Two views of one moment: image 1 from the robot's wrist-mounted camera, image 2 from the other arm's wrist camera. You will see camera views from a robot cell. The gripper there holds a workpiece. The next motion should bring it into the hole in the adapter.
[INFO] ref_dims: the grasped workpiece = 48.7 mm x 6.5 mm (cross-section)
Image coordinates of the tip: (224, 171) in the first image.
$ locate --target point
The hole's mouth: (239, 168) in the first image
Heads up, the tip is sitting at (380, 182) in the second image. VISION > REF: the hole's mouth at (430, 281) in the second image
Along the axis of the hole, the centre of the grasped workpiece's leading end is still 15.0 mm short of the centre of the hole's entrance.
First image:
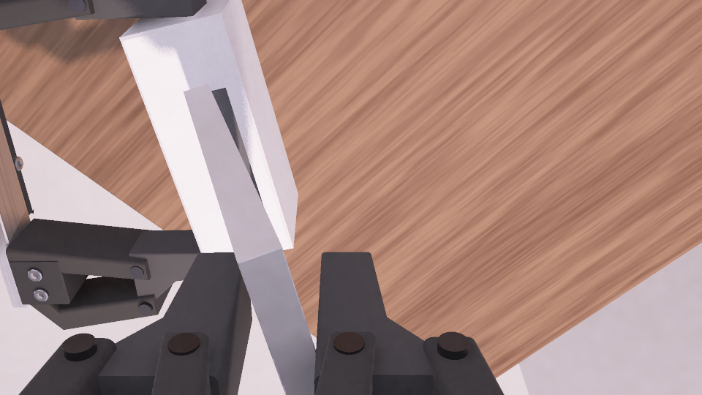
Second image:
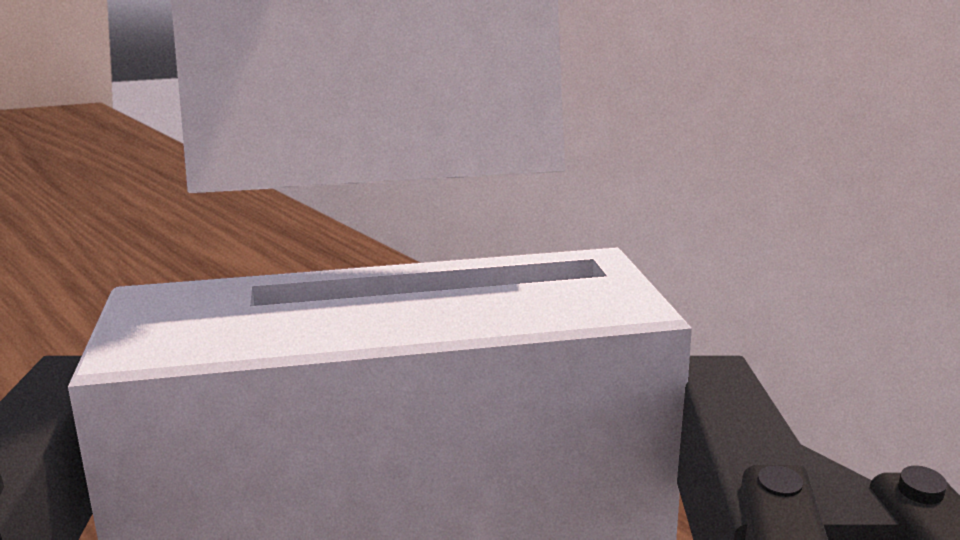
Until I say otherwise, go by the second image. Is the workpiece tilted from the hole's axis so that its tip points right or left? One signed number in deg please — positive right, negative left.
0.9

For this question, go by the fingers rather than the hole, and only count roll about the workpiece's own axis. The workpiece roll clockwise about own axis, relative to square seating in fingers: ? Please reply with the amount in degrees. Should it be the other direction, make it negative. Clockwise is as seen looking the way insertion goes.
-13.6

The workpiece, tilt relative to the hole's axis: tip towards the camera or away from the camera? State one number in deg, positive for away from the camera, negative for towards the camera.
-15.4

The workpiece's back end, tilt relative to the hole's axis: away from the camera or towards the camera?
Away

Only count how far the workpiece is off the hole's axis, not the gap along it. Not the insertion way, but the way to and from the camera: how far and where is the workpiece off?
1.0 mm too close to the camera

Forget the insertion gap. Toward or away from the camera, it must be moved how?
Away from the camera
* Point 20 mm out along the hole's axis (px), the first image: (231, 199)
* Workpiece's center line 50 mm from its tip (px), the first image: (256, 256)
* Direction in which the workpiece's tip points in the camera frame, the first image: [-0.29, -0.39, 0.88]
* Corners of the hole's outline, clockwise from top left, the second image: (252, 286), (593, 258), (607, 276), (250, 306)
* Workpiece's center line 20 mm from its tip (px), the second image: (370, 28)
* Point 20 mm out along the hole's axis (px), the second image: (425, 141)
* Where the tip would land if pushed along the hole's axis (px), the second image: (386, 286)
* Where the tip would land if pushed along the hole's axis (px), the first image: (231, 149)

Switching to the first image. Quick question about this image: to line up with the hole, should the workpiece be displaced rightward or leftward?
It should be displaced rightward.

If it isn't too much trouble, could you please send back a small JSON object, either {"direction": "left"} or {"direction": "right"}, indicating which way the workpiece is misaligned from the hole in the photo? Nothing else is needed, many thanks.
{"direction": "left"}
